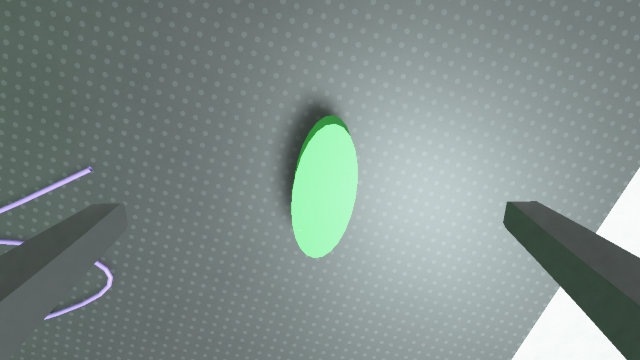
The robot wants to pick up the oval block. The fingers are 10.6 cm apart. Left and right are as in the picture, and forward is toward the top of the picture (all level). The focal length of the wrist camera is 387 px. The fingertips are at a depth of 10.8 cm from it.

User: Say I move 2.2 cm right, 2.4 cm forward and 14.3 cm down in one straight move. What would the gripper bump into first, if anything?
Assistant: Nothing

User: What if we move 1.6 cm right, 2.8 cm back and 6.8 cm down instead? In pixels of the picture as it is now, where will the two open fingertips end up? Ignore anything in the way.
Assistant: [237, 204] and [463, 203]

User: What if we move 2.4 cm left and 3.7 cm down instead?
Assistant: [105, 170] and [394, 169]

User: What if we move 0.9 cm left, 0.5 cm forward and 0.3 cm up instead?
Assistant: [81, 203] and [479, 200]

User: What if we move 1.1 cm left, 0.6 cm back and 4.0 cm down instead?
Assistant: [148, 182] and [426, 181]

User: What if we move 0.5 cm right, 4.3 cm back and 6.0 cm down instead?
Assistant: [211, 241] and [440, 239]

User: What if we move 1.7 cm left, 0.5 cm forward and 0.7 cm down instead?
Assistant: [76, 189] and [439, 187]

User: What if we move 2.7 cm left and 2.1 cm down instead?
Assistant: [71, 187] and [394, 185]
